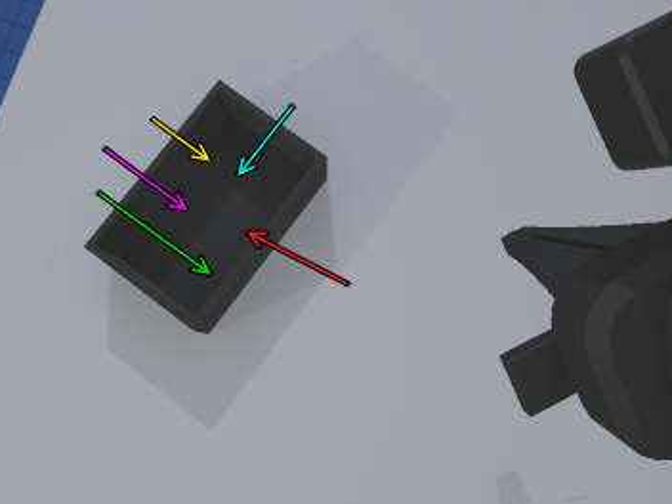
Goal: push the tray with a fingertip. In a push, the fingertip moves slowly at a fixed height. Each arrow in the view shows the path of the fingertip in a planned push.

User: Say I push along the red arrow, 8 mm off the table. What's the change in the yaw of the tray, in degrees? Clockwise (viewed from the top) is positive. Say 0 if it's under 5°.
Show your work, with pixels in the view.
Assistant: The push goes from [347, 283] to [249, 233].
In the view, it goes mostly left.
The center of mass is at [215, 212].
The push's line passes through the center of mass.
Pushing left, through the center of mass, slides it with almost no turn.
Answer: 0
